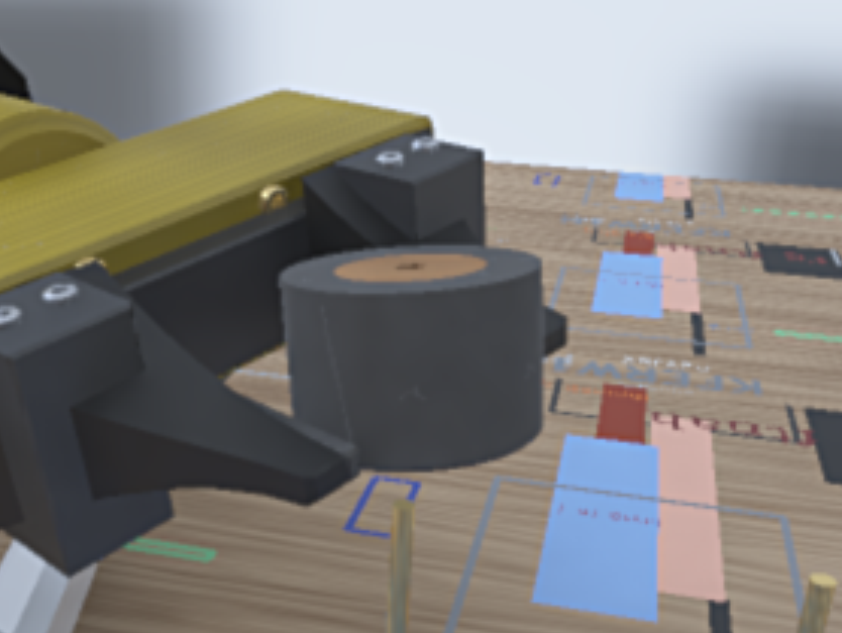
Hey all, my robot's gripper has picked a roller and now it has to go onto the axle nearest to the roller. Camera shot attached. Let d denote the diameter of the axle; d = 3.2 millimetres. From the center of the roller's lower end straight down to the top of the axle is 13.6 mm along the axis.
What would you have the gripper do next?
Swing the roller's back end 6° to the right and 6° nearer to the camera, pivoting on its bottom. Shift the roller 1.3 mm to the left and 5.5 mm further from the camera. Then slide it straight on.
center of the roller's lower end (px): (418, 431)
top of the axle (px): (404, 504)
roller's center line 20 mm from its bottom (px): (410, 277)
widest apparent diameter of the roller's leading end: 249 px
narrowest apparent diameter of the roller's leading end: 78 px
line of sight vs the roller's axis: 72°
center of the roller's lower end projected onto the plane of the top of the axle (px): (412, 524)
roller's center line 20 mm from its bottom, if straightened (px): (427, 281)
